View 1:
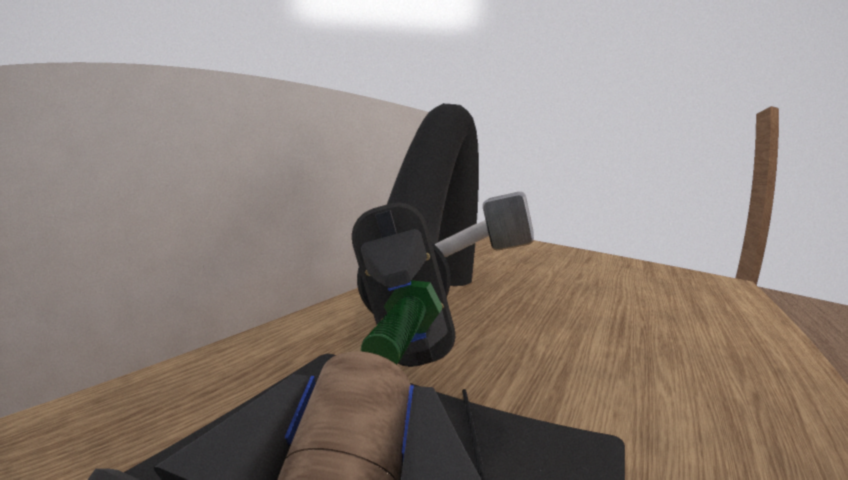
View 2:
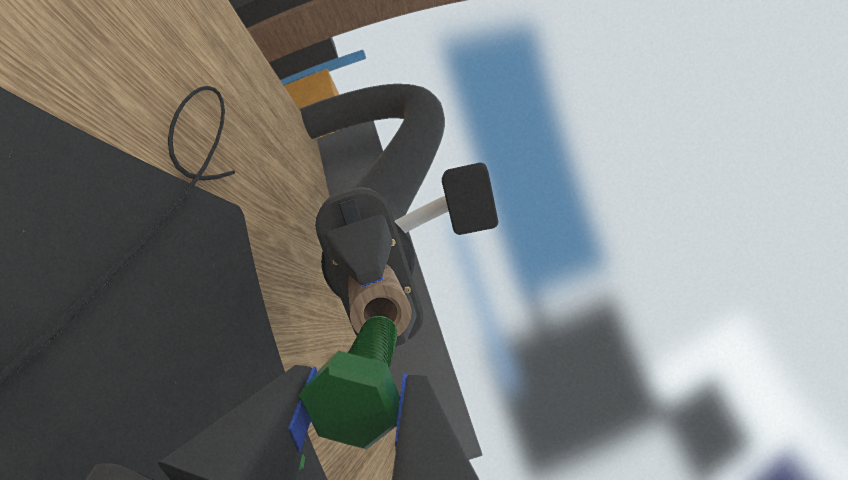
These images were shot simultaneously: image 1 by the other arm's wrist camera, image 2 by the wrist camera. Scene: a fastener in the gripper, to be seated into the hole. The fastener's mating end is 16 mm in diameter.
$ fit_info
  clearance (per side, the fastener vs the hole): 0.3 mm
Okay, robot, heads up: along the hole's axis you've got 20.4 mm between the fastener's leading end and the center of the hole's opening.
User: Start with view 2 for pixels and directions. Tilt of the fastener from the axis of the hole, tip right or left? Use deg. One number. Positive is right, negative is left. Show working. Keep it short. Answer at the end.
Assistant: Tip at (380, 332)
50 mm back along its center line: (355, 391)
If it were straight, that would be at (398, 403)
The difference has a component of 37.7 px left
At about 3.31 px/mm, that's 37.7 / 3.31 = 11.4 mm
Its rear end leans asin(11.4 / 50) = 13° that way, so its tip points right
Answer: 13
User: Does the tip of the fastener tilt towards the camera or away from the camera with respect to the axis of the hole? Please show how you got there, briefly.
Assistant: Tip at (380, 332)
50 mm back along its center line: (355, 391)
If it were straight, that would be at (398, 403)
The difference has a component of 18.0 px towards the camera
At about 2.61 px/mm, that's 18.0 / 2.61 = 6.9 mm
Its rear end leans asin(6.9 / 50) = 8° that way, so its tip points away from the camera
Answer: away
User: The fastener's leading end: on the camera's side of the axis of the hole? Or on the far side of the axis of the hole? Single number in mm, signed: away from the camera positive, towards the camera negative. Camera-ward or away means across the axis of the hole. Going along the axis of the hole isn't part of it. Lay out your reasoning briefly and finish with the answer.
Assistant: View 2: tip at (380, 332), hole at (381, 314)
View 1: tip at (379, 353), hole at (365, 386)
Let g be the gap along the axis, d the offset away from view 2's camera, and s the offset to the right in view 2
s ≈ -2.5 mm
In view 2 it looks 7.2 mm out along the axis: 0.41 g + 0.91 d + 0.02 s = 7.2
In view 1 it looks 13.5 mm out along the axis: 0.72 g - 0.23 d + 0.65 s = 13.5
Solving: g = 20.6 mm, d = -1.3 mm
Answer: -1.3
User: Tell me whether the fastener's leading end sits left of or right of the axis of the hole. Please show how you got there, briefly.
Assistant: Tip at (380, 332), hole at (381, 314)
Gap along the axis ≈ 20.4 mm
Pushed straight in, it lands at (375, 313)
Its miss has a component of 5.2 px left
Scale that way ≈ 2.08 px/mm
Offset = 5.2 / 2.08 = 2.5 mm
Answer: left
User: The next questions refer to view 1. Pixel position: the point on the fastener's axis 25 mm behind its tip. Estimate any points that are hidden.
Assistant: (397, 328)
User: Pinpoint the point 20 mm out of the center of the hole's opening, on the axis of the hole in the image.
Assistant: (374, 349)
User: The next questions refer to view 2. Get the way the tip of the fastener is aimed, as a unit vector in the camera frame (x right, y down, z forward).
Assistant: [0.03, -0.11, 0.99]
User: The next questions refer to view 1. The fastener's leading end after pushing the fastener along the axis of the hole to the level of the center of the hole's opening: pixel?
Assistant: (370, 392)
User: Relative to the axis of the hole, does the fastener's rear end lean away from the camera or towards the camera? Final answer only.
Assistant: away
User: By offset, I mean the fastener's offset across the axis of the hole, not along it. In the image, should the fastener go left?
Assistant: Yes
